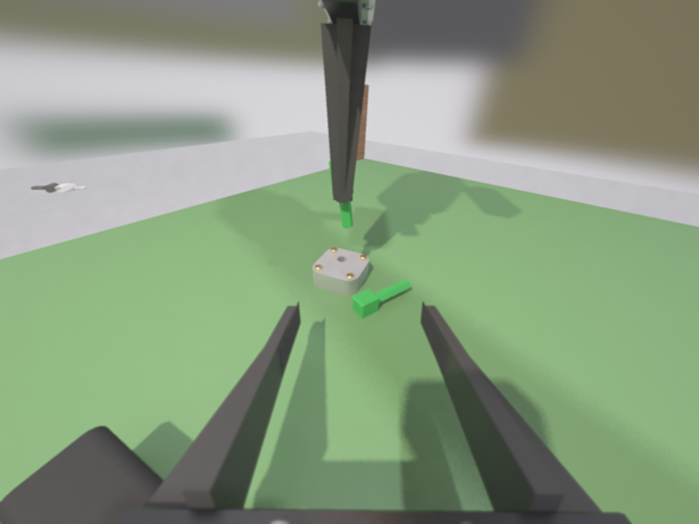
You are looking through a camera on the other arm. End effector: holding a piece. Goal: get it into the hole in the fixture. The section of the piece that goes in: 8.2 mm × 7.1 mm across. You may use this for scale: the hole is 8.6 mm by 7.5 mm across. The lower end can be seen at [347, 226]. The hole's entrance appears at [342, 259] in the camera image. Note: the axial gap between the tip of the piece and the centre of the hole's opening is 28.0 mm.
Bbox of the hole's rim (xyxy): [336, 256, 347, 261]
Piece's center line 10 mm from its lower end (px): [346, 213]
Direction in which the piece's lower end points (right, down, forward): [0.10, 0.86, 0.49]
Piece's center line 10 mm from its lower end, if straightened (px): [348, 213]
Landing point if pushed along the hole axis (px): [346, 259]
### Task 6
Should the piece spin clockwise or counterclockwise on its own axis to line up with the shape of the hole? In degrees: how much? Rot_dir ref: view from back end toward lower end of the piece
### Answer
Unclear from this view: probably between 22° clockwise and 18° counterclockwise. A closer look or another angle would help.
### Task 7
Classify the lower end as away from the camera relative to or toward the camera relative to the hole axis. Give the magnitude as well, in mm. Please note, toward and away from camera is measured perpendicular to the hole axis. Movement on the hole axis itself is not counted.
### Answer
Away, 0.2 mm
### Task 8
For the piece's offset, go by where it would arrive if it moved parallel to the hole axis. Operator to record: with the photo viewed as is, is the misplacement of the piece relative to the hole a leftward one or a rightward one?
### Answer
Rightward
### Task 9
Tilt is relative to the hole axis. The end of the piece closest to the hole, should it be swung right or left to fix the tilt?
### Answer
It should be swung left.
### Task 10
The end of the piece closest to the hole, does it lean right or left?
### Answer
It leans right.
